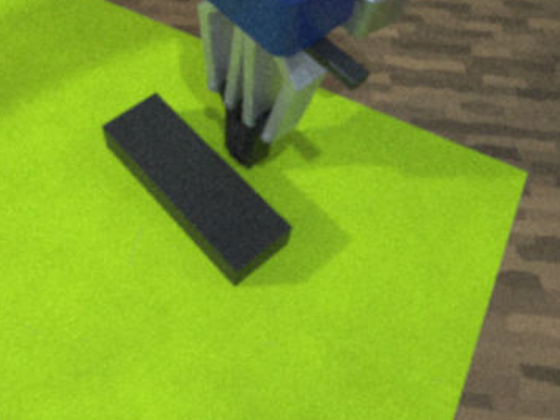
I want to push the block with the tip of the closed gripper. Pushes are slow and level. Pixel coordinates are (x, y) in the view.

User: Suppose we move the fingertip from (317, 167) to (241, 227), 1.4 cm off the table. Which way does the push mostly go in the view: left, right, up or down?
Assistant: left

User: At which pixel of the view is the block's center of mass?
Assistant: (192, 184)

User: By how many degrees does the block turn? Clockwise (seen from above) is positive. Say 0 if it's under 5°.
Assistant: 20
